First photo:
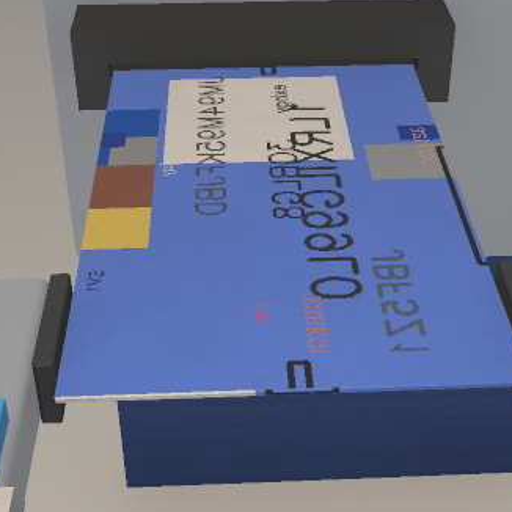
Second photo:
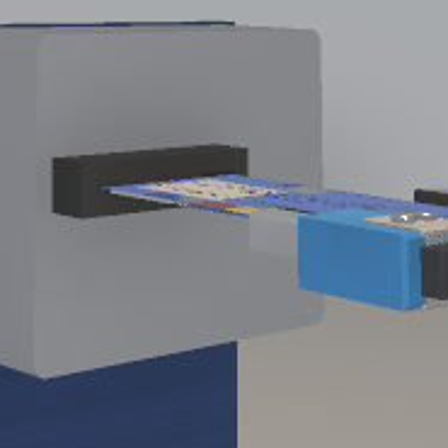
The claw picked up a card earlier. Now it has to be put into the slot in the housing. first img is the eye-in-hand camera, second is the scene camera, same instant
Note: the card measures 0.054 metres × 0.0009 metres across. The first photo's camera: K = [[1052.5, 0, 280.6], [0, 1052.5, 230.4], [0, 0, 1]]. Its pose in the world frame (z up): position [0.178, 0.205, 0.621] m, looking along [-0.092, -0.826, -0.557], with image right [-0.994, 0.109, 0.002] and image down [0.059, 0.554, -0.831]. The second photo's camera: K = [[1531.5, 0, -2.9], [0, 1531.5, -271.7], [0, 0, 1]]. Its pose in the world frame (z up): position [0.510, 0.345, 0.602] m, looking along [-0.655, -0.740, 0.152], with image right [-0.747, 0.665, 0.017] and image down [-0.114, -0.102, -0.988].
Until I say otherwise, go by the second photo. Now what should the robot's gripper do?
It's lined up and straight, so slide it straight in.
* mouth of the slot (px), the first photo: [264, 68]
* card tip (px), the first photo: [264, 69]
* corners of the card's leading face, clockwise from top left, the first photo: [121, 70], [404, 63], [404, 68], [122, 74]
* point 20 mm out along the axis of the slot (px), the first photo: [269, 120]
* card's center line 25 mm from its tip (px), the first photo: [270, 135]
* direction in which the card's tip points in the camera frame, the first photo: [-0.05, -0.55, 0.83]
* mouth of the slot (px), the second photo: [168, 182]
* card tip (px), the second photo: [169, 182]
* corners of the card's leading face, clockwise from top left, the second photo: [104, 187], [229, 174], [229, 177], [104, 190]
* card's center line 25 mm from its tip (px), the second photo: [232, 192]
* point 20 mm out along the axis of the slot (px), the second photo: [218, 190]
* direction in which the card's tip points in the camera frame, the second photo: [-0.62, 0.11, 0.77]
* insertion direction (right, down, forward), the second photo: [-0.62, 0.11, 0.78]
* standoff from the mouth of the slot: 0.0002 m
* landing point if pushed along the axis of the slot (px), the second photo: [168, 182]
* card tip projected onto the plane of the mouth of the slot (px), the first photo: [264, 68]
